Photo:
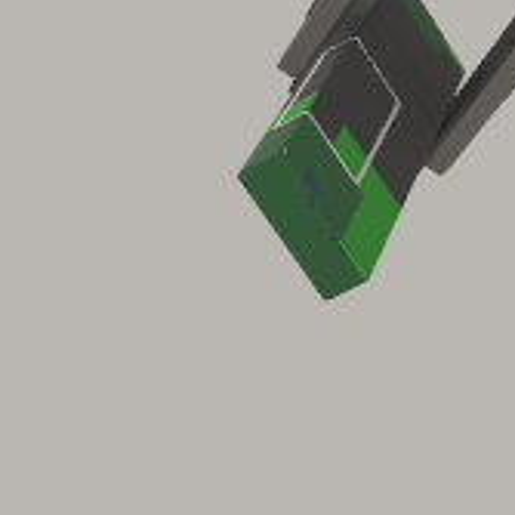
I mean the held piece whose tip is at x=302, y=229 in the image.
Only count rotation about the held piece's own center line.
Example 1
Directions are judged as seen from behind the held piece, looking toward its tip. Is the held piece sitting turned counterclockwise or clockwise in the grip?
Counterclockwise
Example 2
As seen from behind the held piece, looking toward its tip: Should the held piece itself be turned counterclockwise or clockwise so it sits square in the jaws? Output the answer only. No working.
Clockwise
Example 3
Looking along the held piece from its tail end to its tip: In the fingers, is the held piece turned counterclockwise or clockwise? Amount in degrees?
24° counterclockwise
